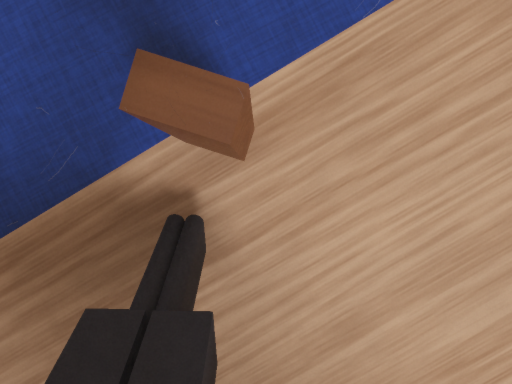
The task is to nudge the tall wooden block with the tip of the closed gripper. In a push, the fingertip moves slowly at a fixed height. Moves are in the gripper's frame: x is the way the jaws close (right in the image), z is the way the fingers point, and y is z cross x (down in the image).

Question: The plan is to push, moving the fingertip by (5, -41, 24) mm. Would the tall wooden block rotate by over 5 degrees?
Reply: Yes.
